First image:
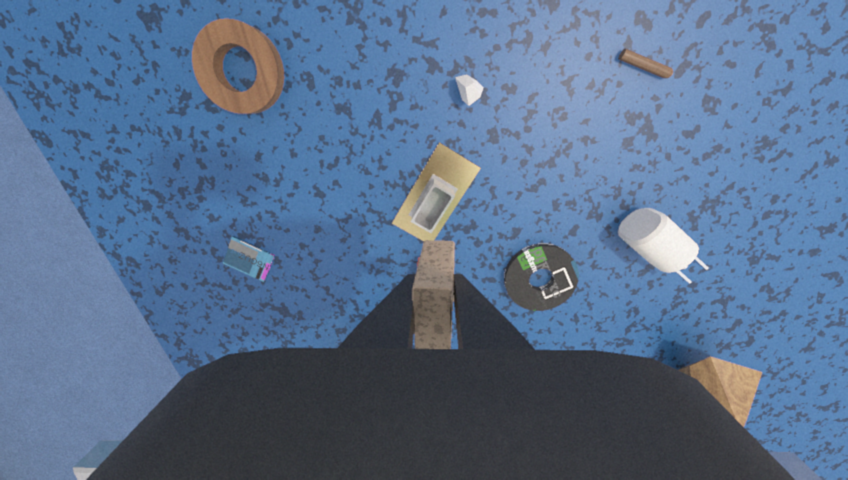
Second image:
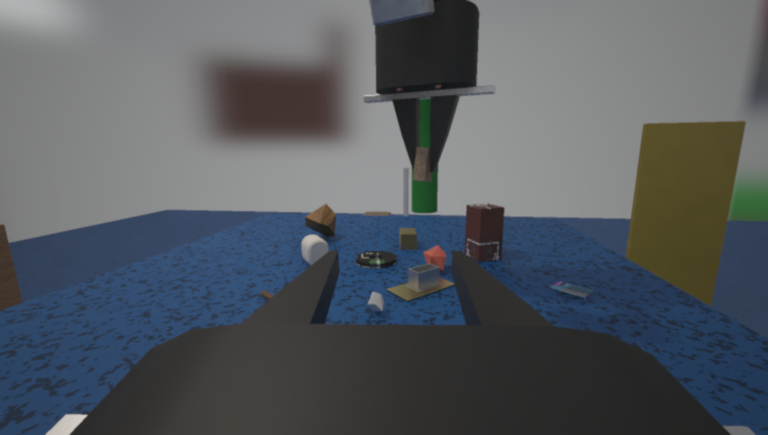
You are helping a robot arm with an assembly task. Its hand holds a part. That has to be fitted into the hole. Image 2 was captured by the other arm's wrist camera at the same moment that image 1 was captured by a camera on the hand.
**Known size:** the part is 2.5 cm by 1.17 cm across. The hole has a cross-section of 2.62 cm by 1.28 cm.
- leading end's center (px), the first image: (439, 268)
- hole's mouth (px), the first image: (432, 209)
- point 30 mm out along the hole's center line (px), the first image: (432, 223)
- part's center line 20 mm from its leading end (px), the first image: (434, 300)
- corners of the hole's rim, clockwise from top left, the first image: (434, 186), (452, 196), (430, 230), (413, 221)
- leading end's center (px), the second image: (422, 181)
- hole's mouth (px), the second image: (424, 268)
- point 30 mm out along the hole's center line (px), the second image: (424, 238)
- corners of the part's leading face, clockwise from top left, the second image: (412, 180), (419, 181), (431, 182), (424, 181)
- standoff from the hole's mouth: 86 mm
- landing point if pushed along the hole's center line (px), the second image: (421, 267)
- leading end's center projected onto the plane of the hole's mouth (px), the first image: (437, 209)
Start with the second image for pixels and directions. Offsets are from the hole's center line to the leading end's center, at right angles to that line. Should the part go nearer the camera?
Yes
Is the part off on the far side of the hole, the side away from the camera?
Yes
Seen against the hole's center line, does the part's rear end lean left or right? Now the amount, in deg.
6 degrees right
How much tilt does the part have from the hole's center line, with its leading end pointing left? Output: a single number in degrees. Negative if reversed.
+6
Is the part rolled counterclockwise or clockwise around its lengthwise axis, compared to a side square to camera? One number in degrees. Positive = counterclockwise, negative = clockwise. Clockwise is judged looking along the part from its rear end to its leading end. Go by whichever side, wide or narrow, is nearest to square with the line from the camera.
-16
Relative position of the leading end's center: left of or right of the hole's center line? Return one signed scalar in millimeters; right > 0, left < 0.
-3
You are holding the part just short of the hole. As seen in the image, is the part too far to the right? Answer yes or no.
No
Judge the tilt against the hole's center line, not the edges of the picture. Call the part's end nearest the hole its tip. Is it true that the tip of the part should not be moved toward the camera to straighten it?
Yes
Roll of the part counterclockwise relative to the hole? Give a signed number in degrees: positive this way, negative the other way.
+31
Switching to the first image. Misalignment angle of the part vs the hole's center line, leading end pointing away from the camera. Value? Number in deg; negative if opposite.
-6
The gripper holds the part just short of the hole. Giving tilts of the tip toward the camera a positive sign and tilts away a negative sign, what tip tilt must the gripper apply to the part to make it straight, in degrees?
-6°
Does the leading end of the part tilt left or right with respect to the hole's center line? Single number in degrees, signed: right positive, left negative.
+5
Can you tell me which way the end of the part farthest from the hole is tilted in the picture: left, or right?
Left
